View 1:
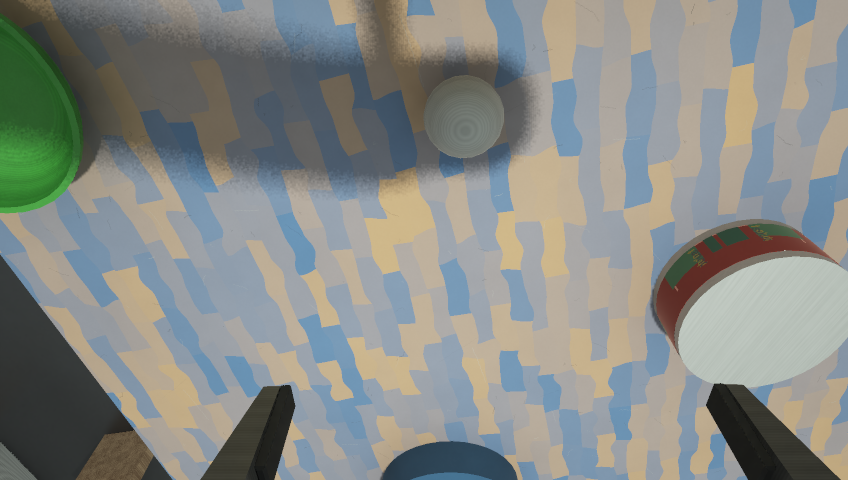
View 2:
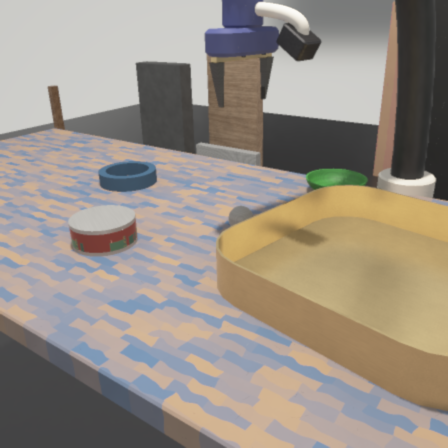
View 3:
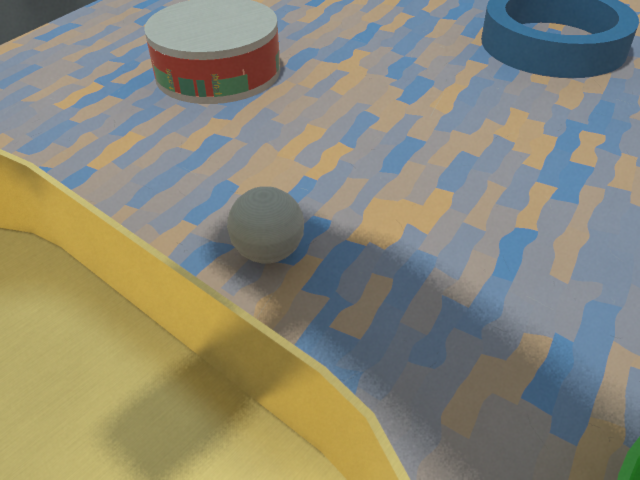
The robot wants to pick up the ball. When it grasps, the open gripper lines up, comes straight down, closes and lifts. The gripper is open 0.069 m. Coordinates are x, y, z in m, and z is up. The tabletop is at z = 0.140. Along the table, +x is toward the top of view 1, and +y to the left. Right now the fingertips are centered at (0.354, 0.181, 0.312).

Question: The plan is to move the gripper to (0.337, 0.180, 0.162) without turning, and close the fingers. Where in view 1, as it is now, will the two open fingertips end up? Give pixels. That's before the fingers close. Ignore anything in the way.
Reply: (382, 153) and (541, 150)

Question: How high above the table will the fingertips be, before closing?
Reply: 0.022 m

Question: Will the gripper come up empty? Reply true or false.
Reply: true

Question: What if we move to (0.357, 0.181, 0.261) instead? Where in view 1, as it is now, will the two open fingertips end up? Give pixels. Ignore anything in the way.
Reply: (339, 226) and (617, 223)
